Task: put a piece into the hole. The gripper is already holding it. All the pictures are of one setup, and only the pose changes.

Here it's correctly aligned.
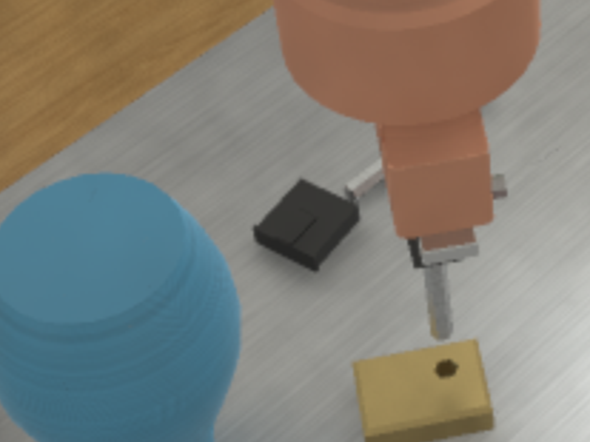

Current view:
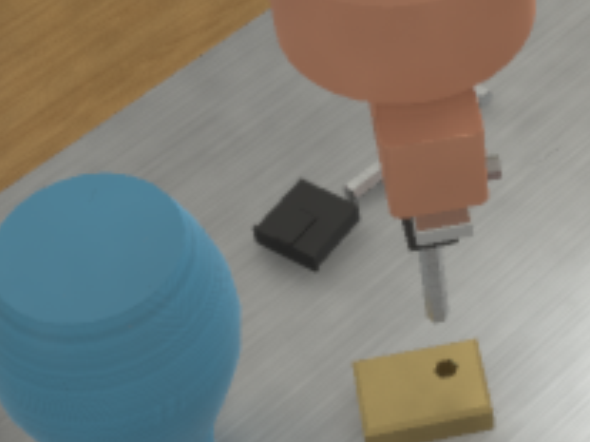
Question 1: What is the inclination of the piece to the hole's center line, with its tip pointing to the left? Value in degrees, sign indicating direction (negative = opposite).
0
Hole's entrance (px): [445, 368]
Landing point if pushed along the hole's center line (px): [442, 362]
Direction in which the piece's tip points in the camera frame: [-0.01, 0.70, 0.72]

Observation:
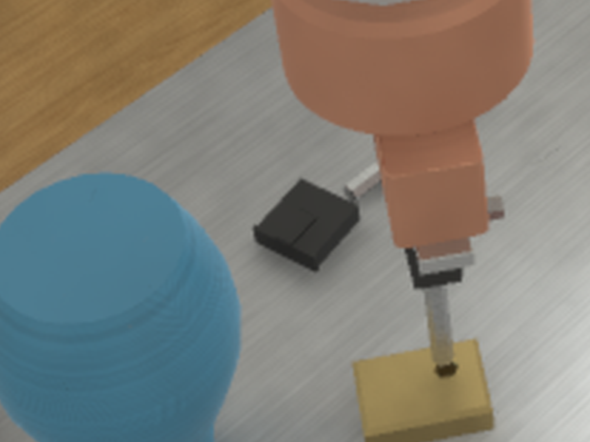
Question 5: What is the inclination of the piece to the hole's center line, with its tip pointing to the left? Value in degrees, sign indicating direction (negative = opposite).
0
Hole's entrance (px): [445, 368]
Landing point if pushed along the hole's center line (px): [443, 364]
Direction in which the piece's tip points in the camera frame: [0.01, 0.74, 0.67]
